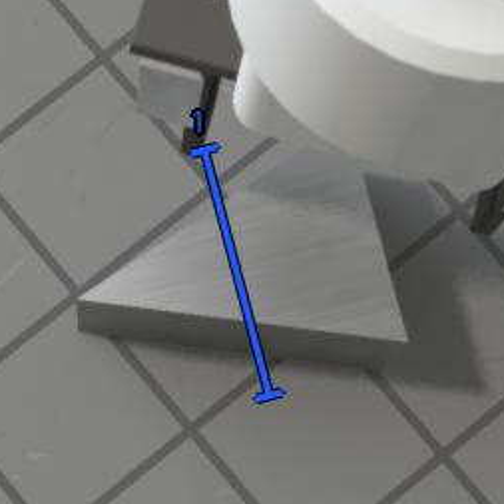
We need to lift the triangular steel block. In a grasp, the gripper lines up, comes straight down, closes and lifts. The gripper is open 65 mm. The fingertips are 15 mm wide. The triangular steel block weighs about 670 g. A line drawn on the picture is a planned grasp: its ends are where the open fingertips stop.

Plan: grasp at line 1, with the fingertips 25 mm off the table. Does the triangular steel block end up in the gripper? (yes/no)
yes
